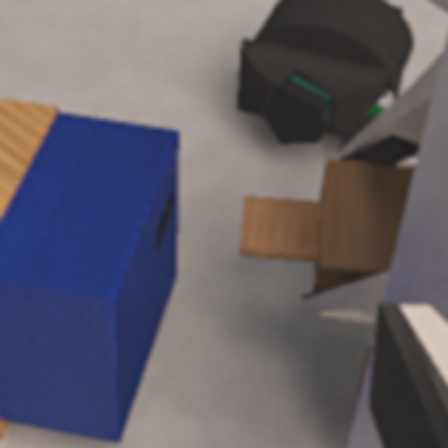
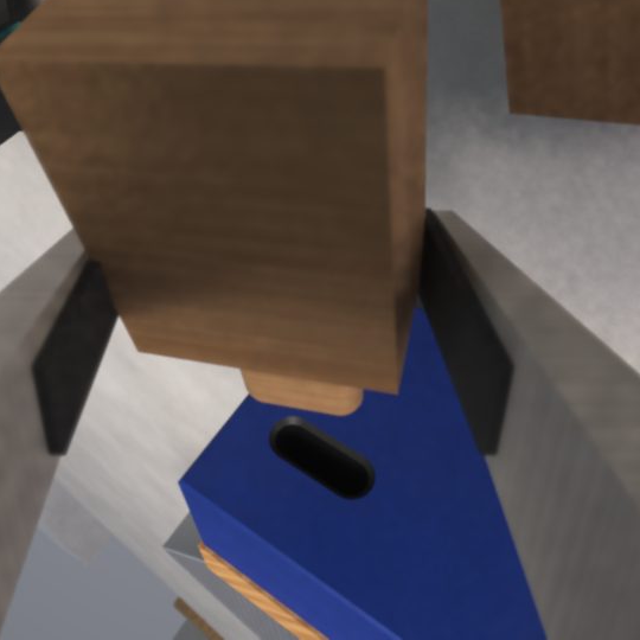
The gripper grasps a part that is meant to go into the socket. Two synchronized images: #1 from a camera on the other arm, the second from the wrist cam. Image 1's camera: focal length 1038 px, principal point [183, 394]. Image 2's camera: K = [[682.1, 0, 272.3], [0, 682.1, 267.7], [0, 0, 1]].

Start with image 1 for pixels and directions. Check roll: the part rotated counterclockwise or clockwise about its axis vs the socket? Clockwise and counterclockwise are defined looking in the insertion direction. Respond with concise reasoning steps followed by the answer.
Across its leading end, its midline runs from [238, 253] to [244, 199]
Matched to the socket, that would run from [239, 246] to [243, 206]
So it's rolled about 19° counterclockwise
So: Counterclockwise
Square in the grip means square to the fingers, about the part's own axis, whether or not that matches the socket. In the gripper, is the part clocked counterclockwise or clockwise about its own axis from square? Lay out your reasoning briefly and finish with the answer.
Across its leading end, its midline runs from [238, 253] to [244, 199]
Square in the fingers, that would run from [238, 256] to [244, 195]
So it's rolled about 16° clockwise
So: Clockwise
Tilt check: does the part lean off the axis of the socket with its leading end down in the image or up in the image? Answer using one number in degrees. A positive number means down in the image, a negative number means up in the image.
5
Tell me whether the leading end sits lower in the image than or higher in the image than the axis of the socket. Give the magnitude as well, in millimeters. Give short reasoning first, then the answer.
Leading end at [241, 225], socket at [164, 221]
Gap along the axis ≈ 20.4 mm
Pushed straight in, it lands at [166, 213]
Its miss has a component of 8.1 px up in the image
Scale that way ≈ 3.78 px/mm
Offset = 8.1 / 3.78 = 2.1 mm
So: Higher, 2.1 mm
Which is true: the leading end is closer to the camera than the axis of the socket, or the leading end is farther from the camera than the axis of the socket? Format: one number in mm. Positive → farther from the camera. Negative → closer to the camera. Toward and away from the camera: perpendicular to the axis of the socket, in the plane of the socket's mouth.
1.7
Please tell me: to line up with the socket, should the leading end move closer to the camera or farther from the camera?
Closer
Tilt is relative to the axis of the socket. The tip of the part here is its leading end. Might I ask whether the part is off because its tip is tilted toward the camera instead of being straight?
Yes
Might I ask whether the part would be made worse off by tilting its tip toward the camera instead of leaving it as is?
Yes
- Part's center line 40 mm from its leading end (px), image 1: [393, 237]
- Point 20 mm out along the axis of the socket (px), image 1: [237, 233]
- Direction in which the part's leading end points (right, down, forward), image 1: [-0.99, -0.09, 0.07]
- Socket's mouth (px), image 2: [320, 456]
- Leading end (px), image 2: [304, 391]
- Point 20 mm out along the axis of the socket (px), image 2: [321, 399]
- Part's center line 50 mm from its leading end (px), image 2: [238, 103]
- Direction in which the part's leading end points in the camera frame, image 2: [0.15, 0.66, 0.73]
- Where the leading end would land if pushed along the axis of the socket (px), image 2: [306, 450]
